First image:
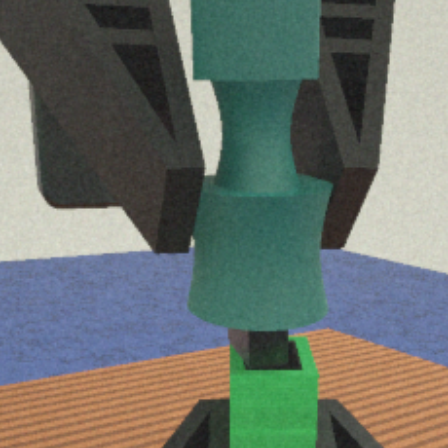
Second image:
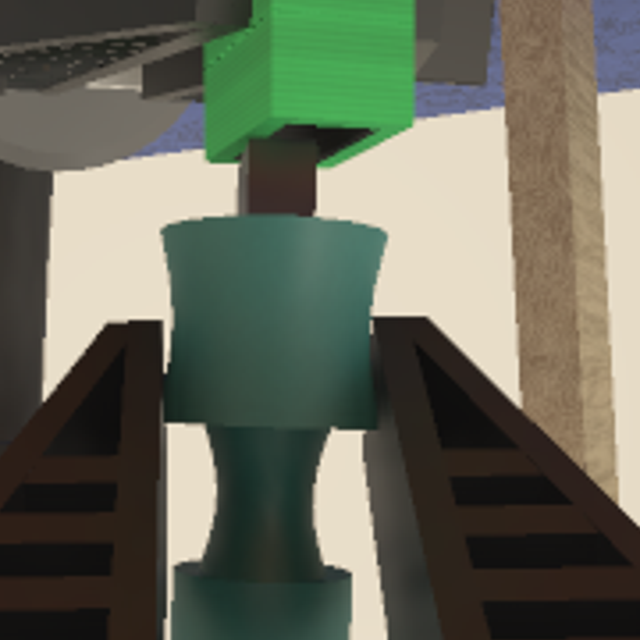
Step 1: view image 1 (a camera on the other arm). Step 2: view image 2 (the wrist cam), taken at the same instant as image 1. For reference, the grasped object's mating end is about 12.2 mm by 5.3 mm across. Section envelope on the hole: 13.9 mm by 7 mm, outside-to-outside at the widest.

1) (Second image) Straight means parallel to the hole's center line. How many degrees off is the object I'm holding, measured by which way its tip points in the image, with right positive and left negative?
2°

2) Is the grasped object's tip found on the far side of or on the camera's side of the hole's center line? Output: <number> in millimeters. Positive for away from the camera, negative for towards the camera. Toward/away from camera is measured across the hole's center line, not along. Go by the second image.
0

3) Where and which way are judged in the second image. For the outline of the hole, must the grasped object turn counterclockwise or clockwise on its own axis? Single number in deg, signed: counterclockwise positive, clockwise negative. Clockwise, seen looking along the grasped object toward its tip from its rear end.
-13

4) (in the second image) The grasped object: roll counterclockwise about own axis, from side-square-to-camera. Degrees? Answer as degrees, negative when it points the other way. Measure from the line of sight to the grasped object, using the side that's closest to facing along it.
-5

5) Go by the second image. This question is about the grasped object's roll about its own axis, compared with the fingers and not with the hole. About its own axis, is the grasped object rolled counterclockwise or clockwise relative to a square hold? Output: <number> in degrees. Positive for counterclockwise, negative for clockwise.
-2
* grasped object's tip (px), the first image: [256, 353]
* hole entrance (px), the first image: [271, 354]
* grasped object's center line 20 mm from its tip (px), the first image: [255, 201]
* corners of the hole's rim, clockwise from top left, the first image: [244, 340], [292, 340], [300, 369], [246, 369]
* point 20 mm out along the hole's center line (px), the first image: [274, 203]
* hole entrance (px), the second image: [303, 145]
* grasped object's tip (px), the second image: [276, 150]
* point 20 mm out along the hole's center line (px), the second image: [302, 393]
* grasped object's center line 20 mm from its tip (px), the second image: [267, 398]
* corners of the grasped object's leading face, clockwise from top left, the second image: [250, 136], [315, 139], [299, 163], [239, 161]
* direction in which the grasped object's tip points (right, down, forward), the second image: [0.03, -1.00, -0.01]
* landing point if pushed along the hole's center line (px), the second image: [276, 146]
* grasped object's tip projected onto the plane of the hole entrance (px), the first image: [256, 355]
